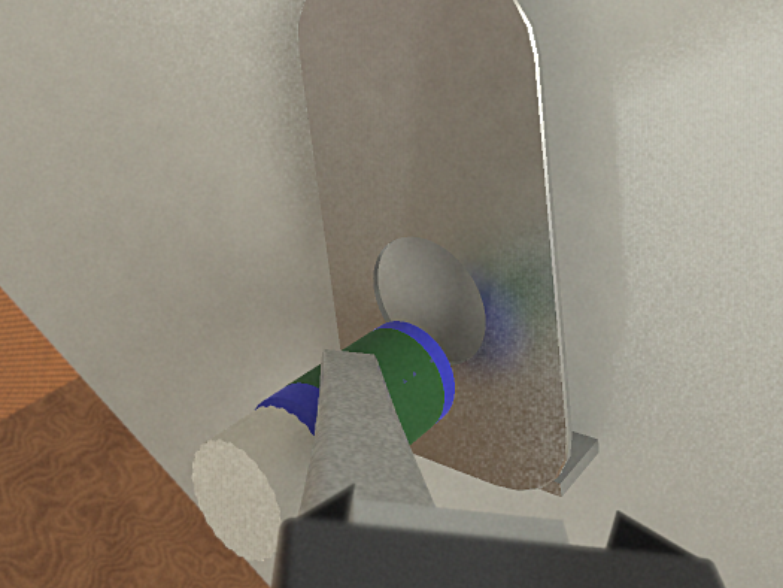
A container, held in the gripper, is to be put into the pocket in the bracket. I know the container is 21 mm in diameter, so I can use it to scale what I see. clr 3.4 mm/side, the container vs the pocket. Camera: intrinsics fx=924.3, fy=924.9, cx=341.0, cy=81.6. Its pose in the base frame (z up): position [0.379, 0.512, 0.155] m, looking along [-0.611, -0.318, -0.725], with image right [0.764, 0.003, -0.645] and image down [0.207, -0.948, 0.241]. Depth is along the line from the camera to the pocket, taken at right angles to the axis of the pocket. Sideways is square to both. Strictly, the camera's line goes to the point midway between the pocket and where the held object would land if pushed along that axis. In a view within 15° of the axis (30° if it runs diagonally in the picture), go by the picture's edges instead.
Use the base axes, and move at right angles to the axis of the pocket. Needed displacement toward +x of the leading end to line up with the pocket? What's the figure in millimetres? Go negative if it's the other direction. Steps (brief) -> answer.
Move toward the bottom of the picture ≈ -8.9 mm, along [0.76, -0.65, 0.00]
Move further from the camera ≈ -6.2 mm, along [-0.65, -0.76, 0.00]
x: -8.9 × 0.76 + -6.2 × -0.65 = -2.7 mm
Final answer: -2.7
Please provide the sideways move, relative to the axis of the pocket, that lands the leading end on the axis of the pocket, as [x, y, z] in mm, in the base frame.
[-2.8, 10.6, 0.0]
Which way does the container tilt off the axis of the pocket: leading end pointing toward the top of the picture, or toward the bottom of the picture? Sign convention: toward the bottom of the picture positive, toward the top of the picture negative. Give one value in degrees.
2
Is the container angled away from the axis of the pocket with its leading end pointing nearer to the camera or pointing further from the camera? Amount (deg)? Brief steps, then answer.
Leading end at [415, 367]
50 mm back along its center line: [237, 498]
If it were straight, that would be at [231, 513]
The difference has a component of 12.1 px nearer to the camera
At about 3.25 px/mm, that's 12.1 / 3.25 = 3.7 mm
Its back end leans asin(3.7 / 50) = 4° that way, so its leading end points further from the camera
Final answer: Further, 4°
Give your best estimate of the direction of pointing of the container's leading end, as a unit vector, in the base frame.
[-0.03, -0.07, -1.00]
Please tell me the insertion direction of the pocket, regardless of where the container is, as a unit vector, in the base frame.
[0.00, 0.00, -1.00]
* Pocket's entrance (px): [426, 301]
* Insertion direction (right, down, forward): [0.65, -0.24, 0.72]
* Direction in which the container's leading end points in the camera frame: [0.62, -0.18, 0.76]
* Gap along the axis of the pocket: 7.4 mm
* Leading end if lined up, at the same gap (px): [405, 316]
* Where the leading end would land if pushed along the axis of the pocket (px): [436, 351]
